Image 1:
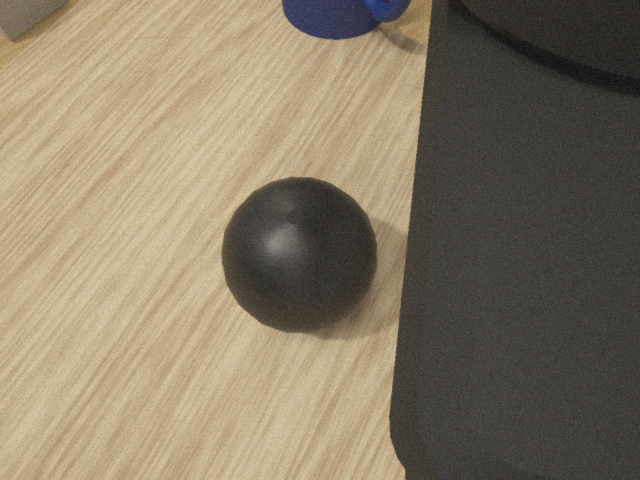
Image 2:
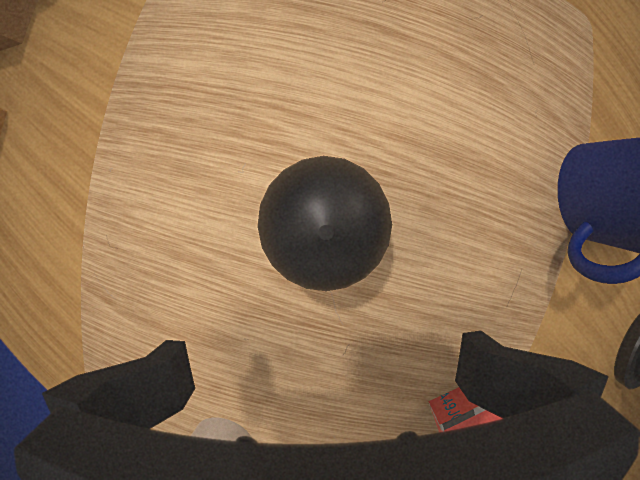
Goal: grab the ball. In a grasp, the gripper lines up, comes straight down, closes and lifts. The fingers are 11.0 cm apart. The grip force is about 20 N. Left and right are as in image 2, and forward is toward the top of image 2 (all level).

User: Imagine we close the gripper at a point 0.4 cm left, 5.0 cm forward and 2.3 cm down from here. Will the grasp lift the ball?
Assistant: No
